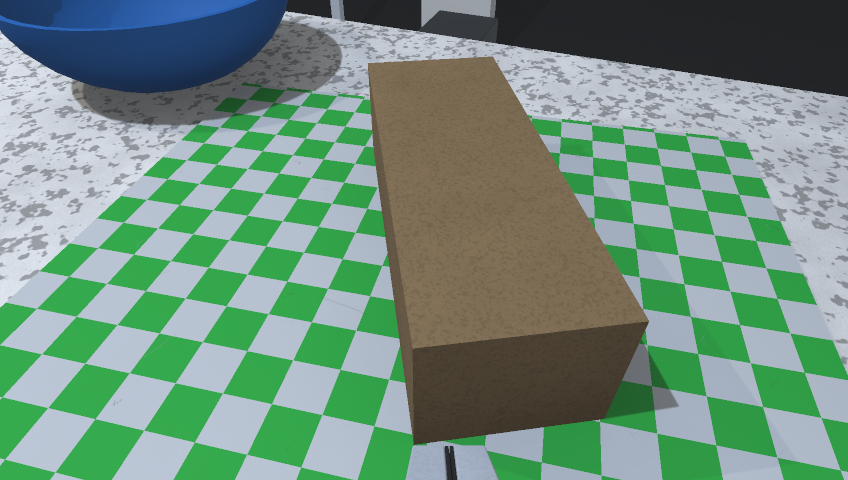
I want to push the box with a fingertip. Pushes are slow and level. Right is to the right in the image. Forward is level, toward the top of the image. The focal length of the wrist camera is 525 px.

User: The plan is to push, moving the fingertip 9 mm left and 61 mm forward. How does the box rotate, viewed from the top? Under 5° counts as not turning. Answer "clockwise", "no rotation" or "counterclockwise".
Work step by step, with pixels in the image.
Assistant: The push goes from (448, 470) to (409, 264).
In the image, it goes mostly up.
The center of mass is at (462, 205). Projected to the push's height, it's at (464, 174).
The push's line passes left of the center of mass.
Pushing up, left of the center of mass, turns it clockwise.
Answer: clockwise
